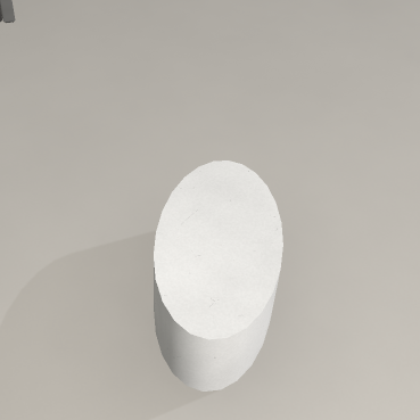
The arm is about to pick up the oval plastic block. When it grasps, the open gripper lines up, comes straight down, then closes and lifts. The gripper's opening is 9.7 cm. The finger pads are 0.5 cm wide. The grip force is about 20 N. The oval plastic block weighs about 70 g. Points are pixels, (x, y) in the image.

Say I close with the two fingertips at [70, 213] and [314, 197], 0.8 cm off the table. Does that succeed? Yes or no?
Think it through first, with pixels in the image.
Way in: clear.
The fingers overlap it by 2.1 cm from their tips.
They meet a corner or a slope.
That's too steep for friction to hold.
Answer: No
